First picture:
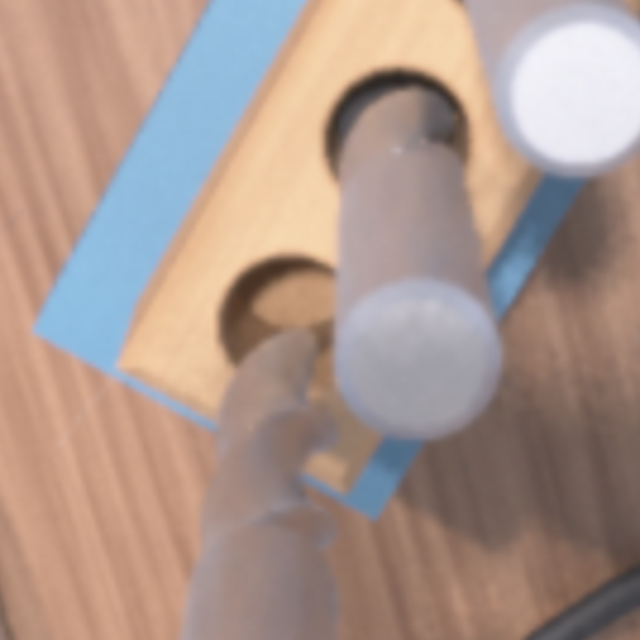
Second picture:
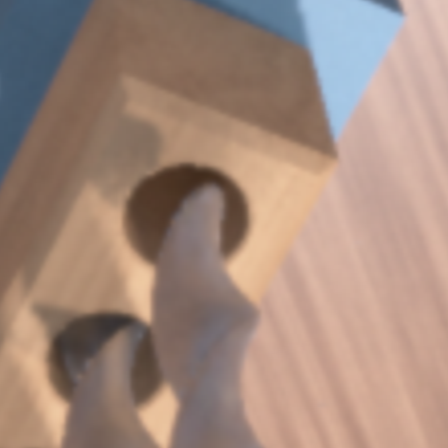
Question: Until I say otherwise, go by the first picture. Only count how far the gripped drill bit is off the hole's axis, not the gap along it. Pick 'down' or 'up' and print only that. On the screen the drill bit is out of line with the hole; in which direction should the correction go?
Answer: up
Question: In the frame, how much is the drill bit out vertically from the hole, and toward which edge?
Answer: 3.6 mm, toward the bottom edge
